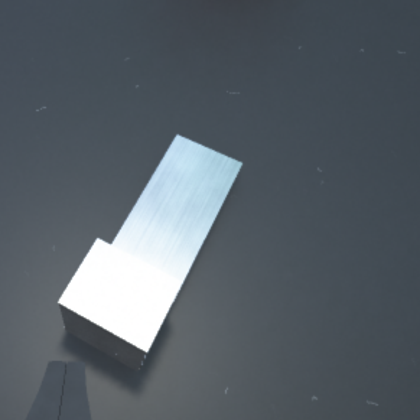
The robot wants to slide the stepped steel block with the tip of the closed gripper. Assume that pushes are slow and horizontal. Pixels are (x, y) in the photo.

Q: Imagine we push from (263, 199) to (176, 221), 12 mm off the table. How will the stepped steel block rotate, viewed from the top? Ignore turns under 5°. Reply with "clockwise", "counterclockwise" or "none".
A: counterclockwise
